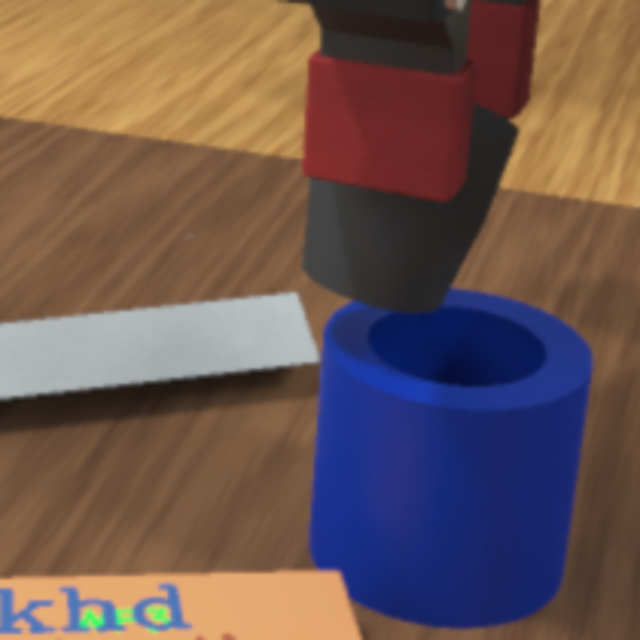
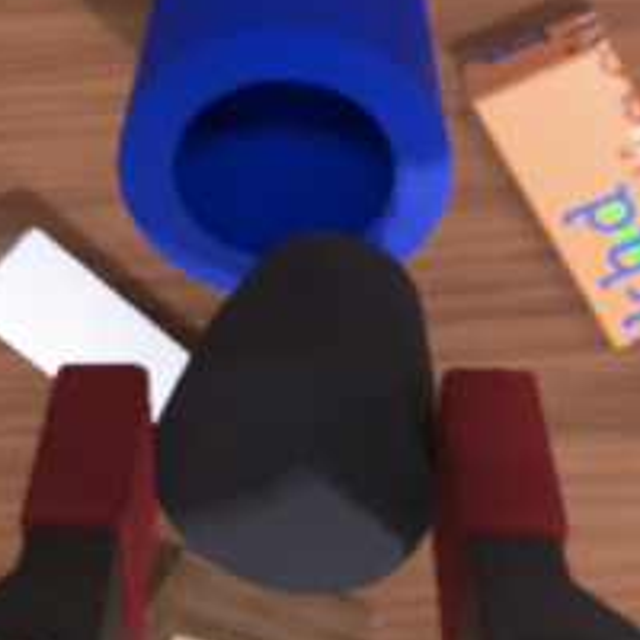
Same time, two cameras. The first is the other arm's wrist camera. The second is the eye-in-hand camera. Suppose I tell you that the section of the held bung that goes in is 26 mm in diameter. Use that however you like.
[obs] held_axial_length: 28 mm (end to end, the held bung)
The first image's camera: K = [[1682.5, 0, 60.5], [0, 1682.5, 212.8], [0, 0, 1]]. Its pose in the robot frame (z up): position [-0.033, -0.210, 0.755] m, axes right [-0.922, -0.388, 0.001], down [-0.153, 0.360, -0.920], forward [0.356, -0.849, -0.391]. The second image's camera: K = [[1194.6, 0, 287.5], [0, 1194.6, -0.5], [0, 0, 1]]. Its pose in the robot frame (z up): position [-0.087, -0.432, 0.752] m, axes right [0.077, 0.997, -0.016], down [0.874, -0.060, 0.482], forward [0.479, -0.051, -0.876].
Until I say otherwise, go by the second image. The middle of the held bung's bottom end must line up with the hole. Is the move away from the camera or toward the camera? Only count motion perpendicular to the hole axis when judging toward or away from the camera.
Toward

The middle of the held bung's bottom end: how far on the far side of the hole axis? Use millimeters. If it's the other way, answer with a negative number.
12.1

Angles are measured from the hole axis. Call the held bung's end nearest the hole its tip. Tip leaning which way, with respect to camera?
Away from the camera.
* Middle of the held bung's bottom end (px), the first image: (371, 283)
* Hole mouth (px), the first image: (456, 344)
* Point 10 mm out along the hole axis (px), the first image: (462, 284)
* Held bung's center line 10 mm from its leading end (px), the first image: (390, 220)
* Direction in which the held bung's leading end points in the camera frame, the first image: [-0.21, 0.93, 0.31]
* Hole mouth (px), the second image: (284, 173)
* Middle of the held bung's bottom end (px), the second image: (332, 310)
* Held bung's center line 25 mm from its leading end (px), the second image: (293, 459)
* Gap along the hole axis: 10.0 mm
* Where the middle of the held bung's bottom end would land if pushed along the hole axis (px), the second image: (331, 253)
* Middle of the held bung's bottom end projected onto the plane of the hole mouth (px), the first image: (366, 343)
